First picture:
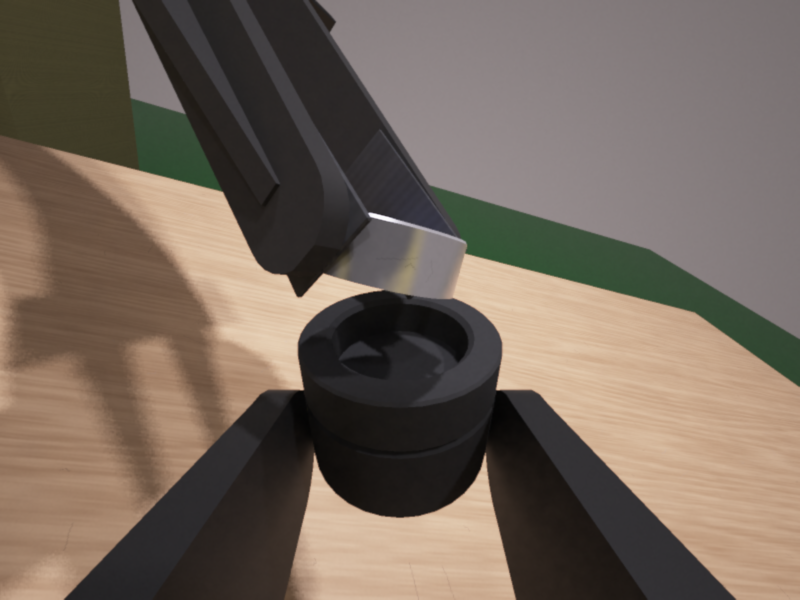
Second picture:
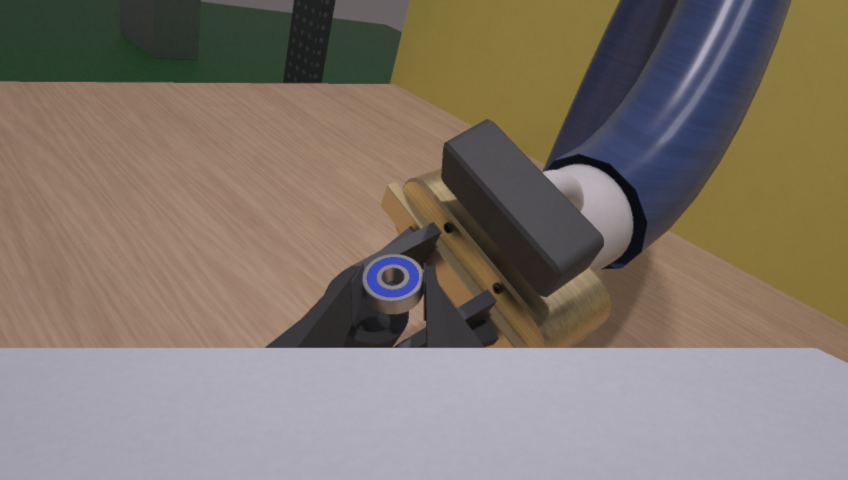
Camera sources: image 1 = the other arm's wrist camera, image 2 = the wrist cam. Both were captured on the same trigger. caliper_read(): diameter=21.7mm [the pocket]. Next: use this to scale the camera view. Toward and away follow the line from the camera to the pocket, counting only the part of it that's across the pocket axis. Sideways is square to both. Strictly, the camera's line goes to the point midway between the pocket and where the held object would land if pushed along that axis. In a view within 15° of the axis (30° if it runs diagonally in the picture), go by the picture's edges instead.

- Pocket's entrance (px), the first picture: (400, 331)
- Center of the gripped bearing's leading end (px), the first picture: (375, 276)
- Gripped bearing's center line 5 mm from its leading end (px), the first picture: (384, 239)
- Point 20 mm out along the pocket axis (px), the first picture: (400, 202)
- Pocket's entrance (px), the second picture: (368, 304)
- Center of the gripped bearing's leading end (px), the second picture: (393, 289)
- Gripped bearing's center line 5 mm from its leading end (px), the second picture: (393, 280)
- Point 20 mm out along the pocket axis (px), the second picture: (387, 271)
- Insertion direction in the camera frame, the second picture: [-0.39, 0.64, 0.67]
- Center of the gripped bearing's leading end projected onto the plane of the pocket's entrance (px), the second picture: (382, 307)
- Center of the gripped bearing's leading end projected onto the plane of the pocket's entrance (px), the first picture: (378, 347)
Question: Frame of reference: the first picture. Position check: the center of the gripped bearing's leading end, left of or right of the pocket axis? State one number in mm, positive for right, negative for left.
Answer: -3.4
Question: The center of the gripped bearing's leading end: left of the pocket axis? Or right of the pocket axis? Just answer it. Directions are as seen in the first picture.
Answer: Left
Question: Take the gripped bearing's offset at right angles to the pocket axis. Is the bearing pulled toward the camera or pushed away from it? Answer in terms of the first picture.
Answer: pulled
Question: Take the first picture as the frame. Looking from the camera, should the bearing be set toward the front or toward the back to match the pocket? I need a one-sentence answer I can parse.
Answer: It should be set toward the back.
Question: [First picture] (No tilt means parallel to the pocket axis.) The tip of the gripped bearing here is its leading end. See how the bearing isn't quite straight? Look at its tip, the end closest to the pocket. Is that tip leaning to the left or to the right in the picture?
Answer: Left
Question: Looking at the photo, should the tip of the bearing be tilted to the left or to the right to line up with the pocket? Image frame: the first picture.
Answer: To the right.
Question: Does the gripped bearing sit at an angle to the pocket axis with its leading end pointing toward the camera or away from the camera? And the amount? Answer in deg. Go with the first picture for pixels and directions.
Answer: 18° toward
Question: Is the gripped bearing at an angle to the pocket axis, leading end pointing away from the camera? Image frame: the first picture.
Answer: No
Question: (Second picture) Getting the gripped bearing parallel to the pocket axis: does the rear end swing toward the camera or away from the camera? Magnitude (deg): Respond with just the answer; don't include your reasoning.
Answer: 9° away
